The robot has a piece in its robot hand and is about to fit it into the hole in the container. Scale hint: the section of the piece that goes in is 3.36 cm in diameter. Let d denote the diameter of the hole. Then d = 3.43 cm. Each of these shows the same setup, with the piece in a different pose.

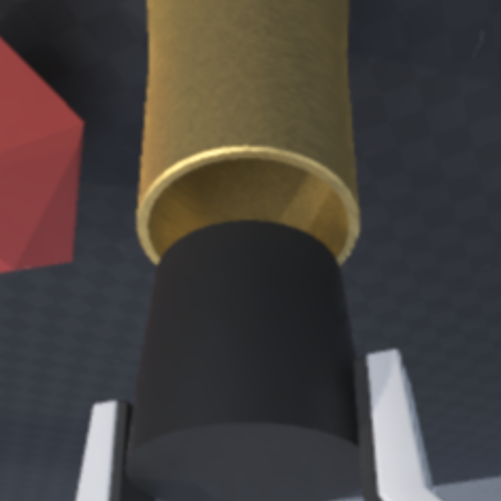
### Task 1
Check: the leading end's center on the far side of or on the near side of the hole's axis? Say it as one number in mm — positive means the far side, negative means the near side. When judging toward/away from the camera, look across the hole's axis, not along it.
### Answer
0

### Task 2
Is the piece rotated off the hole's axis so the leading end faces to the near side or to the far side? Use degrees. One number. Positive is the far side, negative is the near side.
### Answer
0

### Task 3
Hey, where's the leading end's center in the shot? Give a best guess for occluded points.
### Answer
[248, 283]

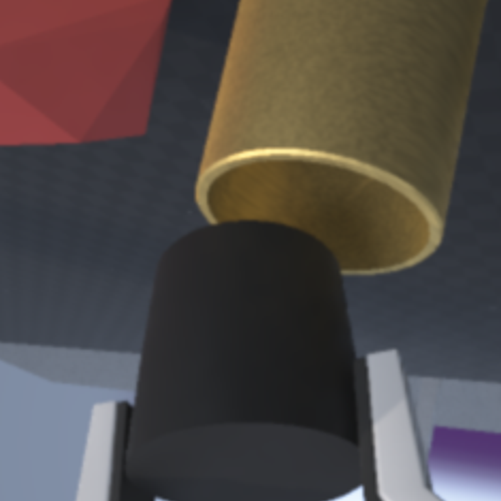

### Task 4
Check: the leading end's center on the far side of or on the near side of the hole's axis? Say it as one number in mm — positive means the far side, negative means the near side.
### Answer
10

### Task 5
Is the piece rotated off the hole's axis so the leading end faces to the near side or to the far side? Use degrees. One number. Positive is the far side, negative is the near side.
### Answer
17

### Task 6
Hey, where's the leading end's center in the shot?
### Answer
[248, 283]

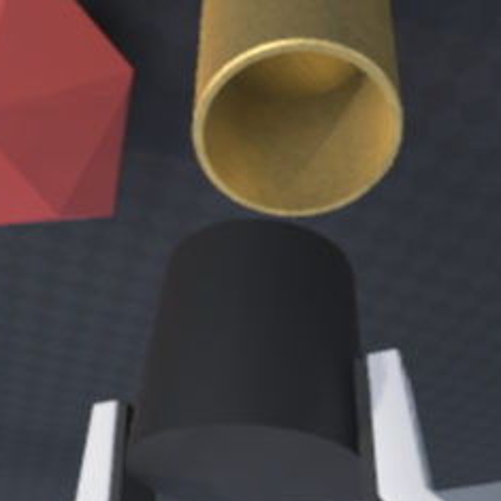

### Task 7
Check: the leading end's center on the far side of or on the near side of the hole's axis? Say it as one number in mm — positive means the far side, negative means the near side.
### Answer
2

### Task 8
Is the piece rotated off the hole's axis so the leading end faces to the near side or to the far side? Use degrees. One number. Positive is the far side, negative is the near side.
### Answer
-4

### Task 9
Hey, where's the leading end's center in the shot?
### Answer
[259, 281]

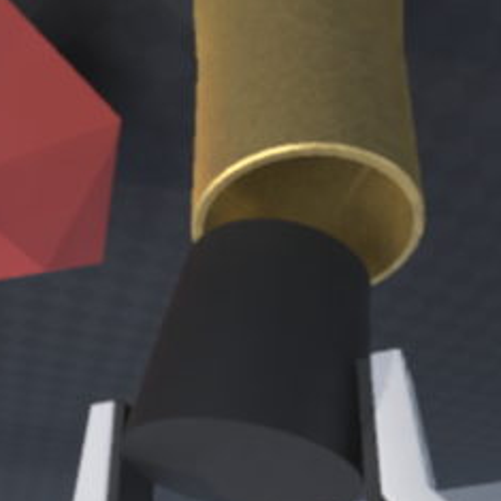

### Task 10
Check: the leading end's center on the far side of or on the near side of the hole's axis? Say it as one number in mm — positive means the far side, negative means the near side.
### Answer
3

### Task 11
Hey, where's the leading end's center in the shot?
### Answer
[277, 283]

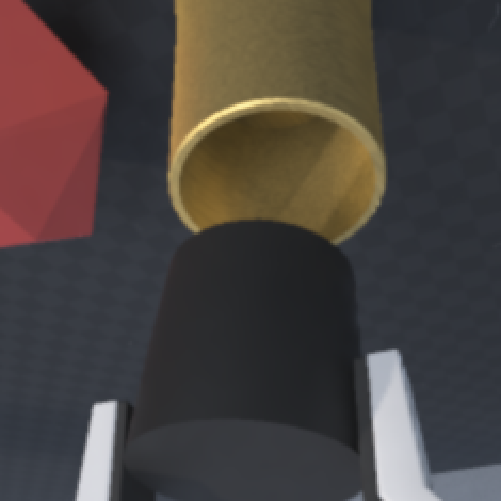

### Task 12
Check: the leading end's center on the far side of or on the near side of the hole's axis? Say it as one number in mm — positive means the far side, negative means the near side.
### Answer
1

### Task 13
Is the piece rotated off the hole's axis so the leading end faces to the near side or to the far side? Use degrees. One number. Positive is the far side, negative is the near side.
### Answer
1

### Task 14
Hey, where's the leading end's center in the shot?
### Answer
[261, 284]
